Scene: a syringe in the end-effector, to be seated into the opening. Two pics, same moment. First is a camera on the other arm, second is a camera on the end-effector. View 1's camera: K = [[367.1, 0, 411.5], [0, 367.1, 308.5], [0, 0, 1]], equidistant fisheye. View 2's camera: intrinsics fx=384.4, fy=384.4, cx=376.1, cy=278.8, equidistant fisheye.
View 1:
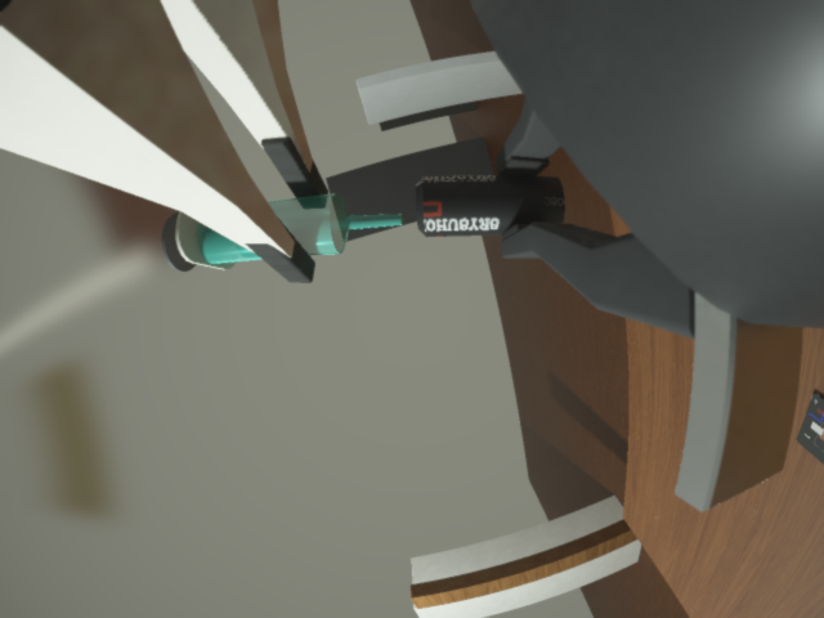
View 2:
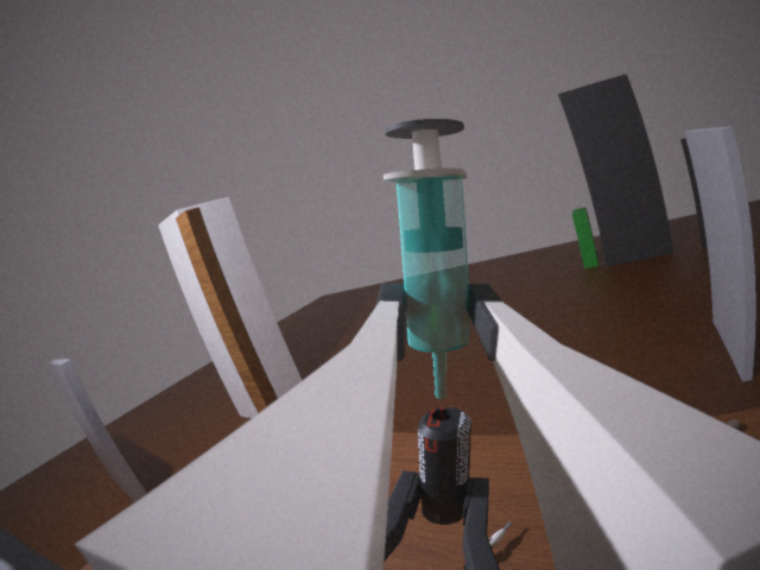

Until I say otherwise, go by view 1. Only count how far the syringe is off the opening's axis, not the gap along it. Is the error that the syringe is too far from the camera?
Yes
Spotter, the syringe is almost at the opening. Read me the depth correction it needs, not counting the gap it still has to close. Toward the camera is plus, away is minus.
+3 mm
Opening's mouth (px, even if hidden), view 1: (418, 213)
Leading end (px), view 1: (401, 219)
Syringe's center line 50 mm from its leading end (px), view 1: (264, 230)
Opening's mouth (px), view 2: (442, 415)
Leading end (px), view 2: (440, 396)
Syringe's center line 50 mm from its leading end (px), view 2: (434, 254)
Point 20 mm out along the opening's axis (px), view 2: (440, 363)
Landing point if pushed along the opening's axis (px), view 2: (441, 410)
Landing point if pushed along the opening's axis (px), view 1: (419, 218)
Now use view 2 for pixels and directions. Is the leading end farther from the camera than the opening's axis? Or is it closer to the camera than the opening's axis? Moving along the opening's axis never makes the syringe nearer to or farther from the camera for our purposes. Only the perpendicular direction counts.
Farther
